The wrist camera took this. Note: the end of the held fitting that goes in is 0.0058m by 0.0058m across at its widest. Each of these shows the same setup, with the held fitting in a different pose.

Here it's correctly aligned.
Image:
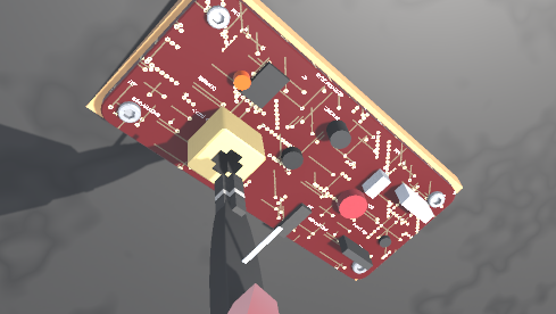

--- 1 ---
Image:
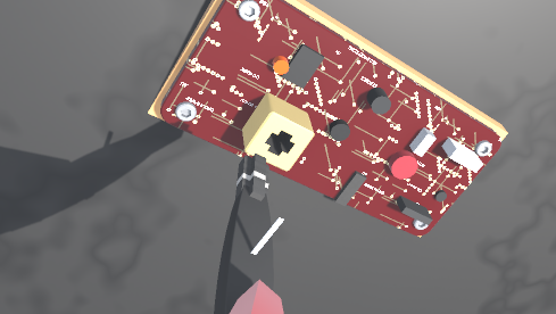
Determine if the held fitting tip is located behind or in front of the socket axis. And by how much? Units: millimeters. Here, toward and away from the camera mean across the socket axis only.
6.7 mm in front

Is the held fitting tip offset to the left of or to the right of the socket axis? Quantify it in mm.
6.5 mm left

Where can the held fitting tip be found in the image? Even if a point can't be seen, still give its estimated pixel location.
(254, 163)

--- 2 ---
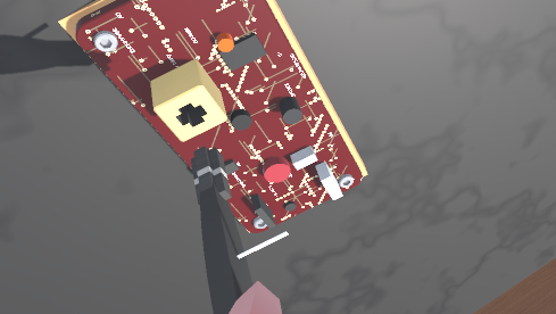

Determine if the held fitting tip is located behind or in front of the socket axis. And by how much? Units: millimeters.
6.6 mm in front

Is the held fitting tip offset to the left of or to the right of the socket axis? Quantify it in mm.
1.4 mm right

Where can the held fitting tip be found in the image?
(206, 155)
